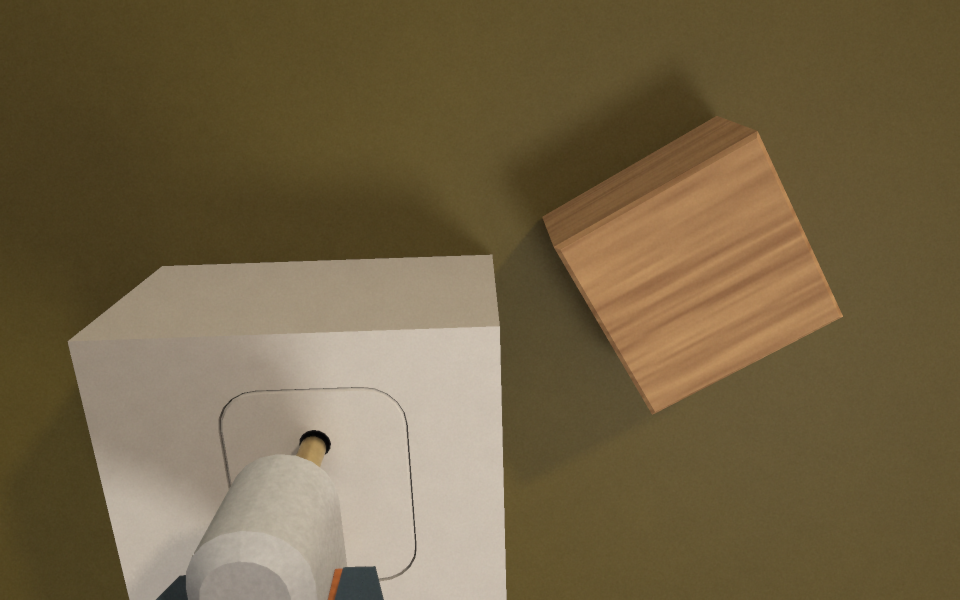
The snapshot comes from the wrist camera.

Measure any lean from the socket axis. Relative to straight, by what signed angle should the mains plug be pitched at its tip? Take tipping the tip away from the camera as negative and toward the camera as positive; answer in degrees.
+3°
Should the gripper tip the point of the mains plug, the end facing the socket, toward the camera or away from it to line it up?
Toward the camera
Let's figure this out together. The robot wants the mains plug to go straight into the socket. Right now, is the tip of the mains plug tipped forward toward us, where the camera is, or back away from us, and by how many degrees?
Back away from us, 3 degrees.
